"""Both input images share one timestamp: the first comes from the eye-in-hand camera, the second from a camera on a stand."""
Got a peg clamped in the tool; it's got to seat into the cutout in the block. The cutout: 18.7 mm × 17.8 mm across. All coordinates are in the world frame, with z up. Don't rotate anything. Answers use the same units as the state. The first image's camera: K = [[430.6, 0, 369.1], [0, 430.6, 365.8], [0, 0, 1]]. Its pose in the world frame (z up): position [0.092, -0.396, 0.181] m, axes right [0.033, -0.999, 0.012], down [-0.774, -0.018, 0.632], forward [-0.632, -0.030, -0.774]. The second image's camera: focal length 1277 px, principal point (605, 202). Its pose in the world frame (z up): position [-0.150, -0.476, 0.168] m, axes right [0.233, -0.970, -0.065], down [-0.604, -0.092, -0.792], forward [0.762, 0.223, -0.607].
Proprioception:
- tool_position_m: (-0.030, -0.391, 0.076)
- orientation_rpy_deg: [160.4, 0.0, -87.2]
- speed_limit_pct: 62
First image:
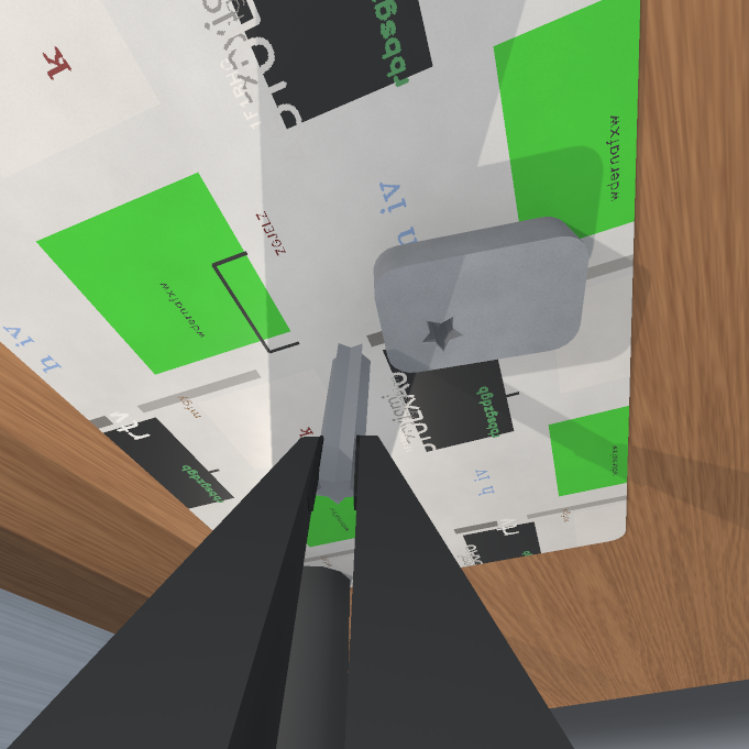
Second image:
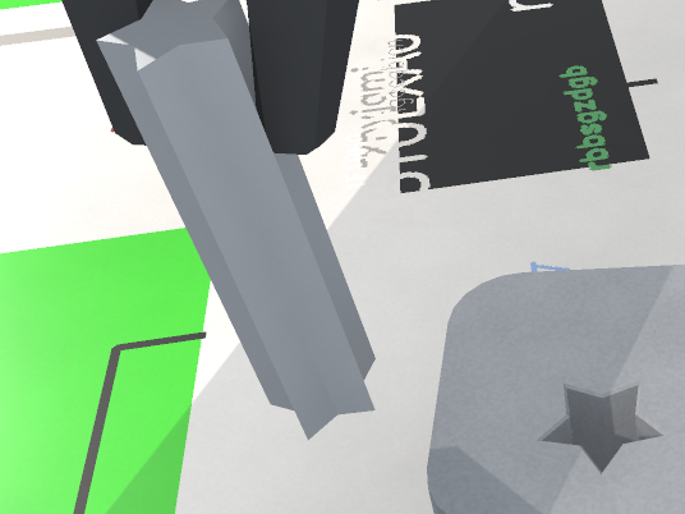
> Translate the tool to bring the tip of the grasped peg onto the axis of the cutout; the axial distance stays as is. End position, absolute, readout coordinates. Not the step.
(-0.022, -0.432, 0.076)
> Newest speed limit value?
62%
